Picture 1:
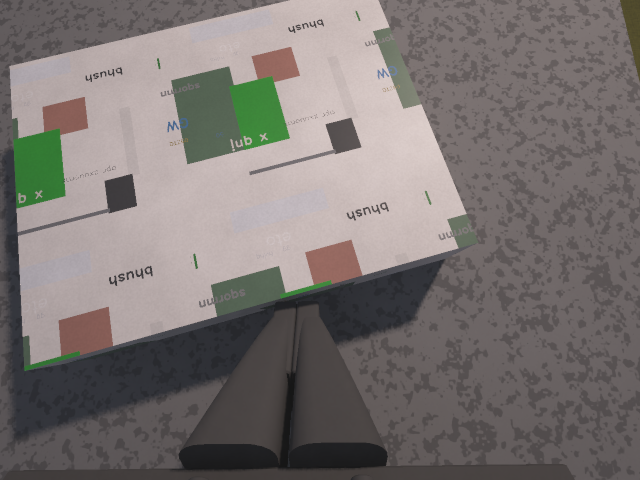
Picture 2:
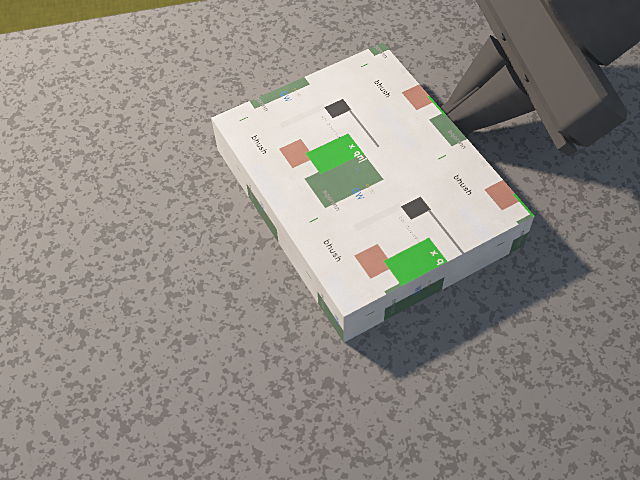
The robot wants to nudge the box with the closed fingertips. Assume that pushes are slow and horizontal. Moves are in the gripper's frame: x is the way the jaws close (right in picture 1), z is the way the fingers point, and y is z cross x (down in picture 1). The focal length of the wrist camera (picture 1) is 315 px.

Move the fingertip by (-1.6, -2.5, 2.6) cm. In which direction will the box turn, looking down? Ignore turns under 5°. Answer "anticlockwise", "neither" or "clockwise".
neither

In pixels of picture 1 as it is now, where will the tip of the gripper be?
(259, 229)

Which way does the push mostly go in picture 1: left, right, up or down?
up

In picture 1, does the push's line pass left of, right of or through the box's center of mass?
Through it
